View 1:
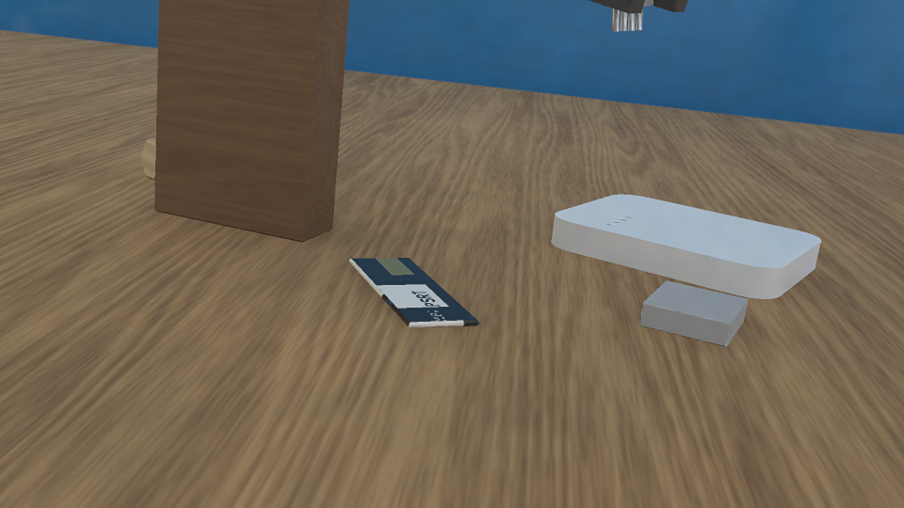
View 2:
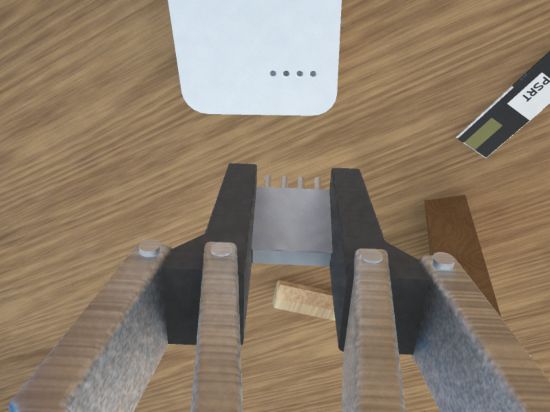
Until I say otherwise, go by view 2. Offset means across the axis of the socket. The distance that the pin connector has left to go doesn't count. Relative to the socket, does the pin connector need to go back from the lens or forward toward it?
Forward toward the lens, 5.3 mm.

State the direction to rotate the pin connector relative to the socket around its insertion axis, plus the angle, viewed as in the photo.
counterclockwise, 4°

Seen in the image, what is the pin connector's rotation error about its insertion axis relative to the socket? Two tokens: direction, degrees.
clockwise 4

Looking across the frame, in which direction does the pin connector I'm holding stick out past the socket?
To the right.

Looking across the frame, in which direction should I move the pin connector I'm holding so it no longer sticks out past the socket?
To the left.

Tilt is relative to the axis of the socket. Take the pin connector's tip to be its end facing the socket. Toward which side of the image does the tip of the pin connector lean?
Left

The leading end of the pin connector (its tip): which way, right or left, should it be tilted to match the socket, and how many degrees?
Right, 3°

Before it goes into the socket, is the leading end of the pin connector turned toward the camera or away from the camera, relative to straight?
toward

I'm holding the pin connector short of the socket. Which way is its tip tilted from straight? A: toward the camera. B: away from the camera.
A

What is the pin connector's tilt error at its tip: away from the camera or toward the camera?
The tip is off by 6° toward the camera.
